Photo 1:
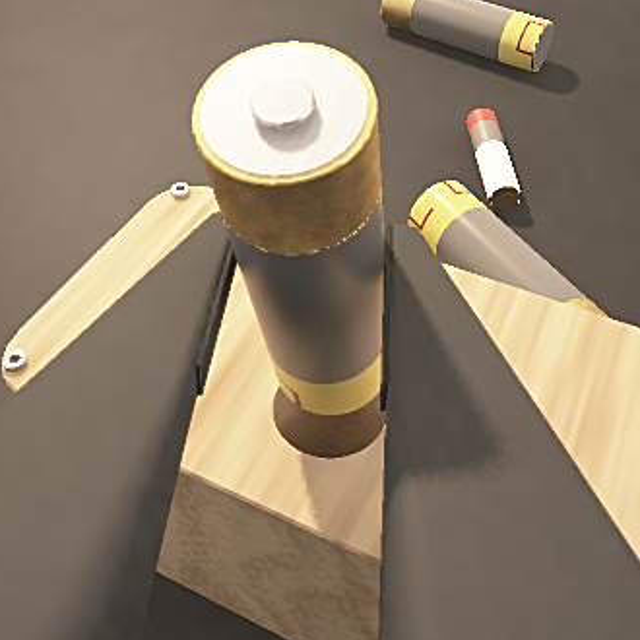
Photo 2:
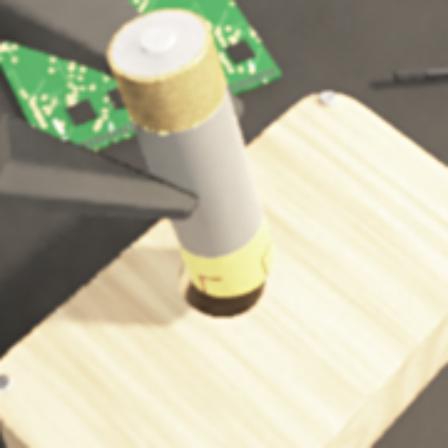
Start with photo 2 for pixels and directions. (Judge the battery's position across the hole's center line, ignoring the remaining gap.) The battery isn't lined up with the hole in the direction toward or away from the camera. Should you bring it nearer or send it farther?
Farther

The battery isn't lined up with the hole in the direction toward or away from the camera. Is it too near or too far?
Too near

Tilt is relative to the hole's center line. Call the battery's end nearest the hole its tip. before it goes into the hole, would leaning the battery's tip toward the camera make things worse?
yes

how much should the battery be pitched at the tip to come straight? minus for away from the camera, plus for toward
-10°

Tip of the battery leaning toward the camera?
Yes

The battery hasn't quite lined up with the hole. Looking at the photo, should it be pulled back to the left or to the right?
It should be pulled back to the left.

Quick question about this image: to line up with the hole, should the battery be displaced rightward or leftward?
It should be displaced leftward.

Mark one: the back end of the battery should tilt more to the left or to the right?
right

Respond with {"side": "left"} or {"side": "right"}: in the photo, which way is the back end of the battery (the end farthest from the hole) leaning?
{"side": "left"}

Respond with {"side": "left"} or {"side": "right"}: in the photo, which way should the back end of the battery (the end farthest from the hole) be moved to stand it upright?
{"side": "right"}
